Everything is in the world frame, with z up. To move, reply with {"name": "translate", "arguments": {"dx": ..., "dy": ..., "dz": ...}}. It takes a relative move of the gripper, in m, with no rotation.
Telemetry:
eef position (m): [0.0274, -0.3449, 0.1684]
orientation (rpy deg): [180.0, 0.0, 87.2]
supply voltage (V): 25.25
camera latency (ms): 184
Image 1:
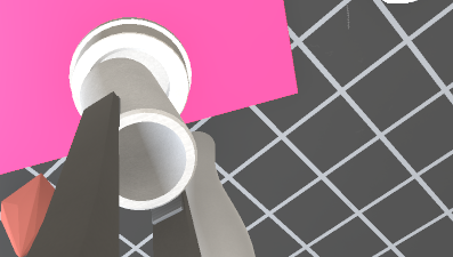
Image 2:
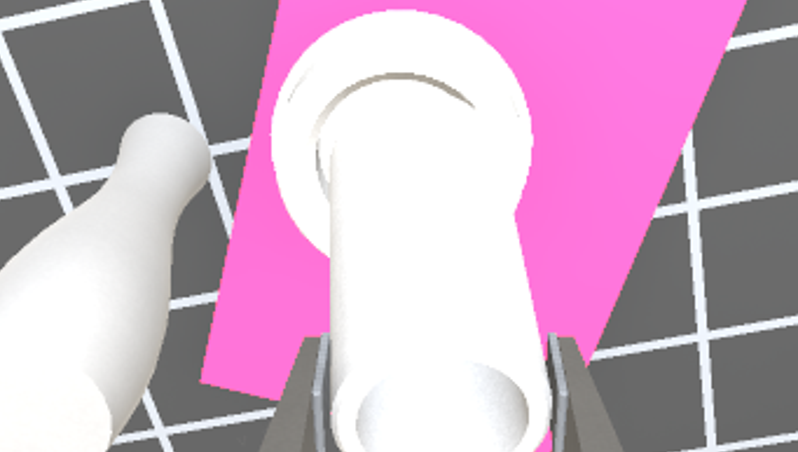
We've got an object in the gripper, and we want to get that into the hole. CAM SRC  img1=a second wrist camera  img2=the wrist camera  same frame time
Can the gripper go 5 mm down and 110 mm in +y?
{"name": "translate", "arguments": {"dx": 0.0000, "dy": 0.1100, "dz": -0.0050}}
